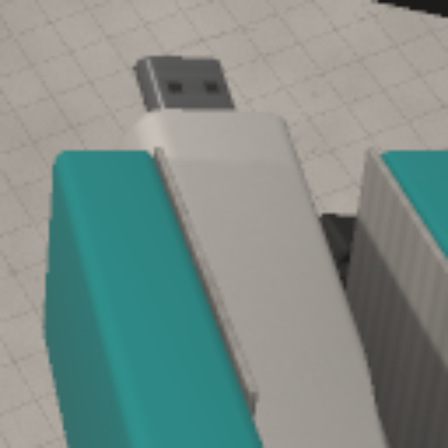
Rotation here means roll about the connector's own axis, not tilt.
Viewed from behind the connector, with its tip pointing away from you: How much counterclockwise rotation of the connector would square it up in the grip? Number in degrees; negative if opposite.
19
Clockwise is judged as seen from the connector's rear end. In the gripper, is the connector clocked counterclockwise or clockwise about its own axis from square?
clockwise
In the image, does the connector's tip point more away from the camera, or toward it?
away
